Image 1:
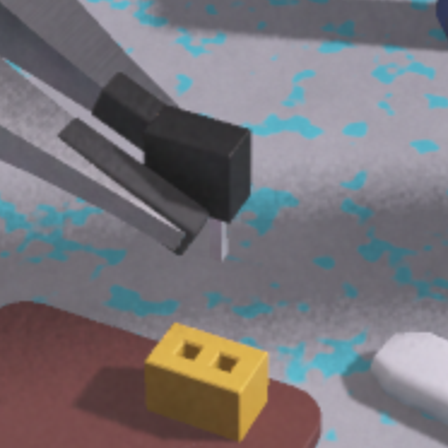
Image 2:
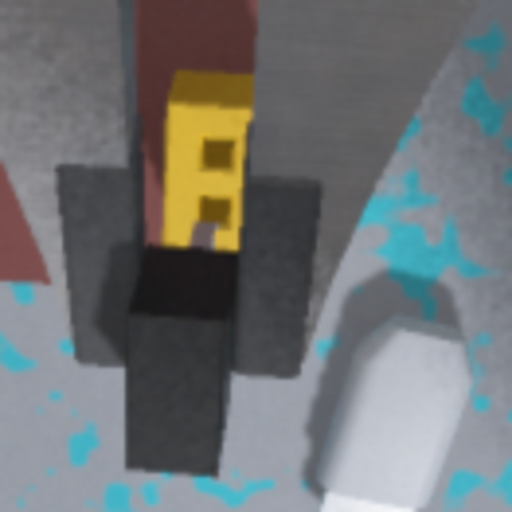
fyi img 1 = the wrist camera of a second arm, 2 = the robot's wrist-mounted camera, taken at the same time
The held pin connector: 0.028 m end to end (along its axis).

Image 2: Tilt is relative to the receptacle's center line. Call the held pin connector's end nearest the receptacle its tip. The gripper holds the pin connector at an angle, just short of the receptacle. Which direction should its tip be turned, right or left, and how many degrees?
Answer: Left, 2 degrees
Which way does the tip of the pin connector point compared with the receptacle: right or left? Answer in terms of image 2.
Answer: Right
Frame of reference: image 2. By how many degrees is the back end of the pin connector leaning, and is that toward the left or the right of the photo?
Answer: 2°, toward the left.
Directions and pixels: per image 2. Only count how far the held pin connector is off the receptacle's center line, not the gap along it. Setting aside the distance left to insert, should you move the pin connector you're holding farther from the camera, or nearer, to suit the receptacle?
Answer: Farther
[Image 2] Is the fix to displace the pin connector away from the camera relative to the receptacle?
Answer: Yes
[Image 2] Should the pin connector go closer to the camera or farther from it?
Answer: Farther
